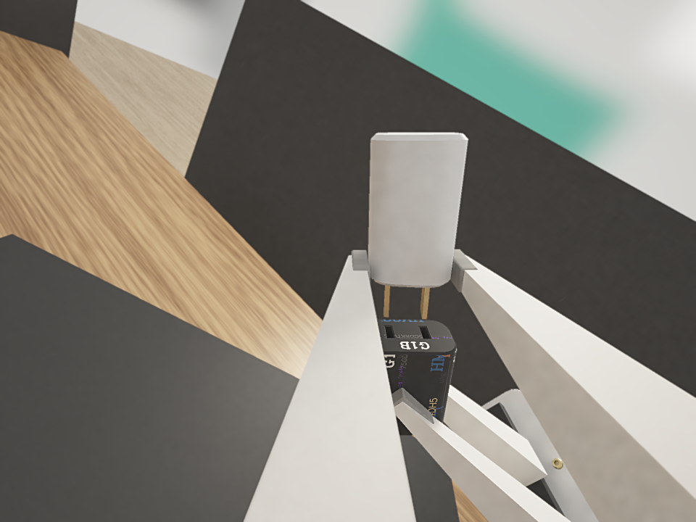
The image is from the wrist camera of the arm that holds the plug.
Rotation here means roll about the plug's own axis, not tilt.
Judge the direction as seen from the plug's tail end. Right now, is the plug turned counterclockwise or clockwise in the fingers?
clockwise
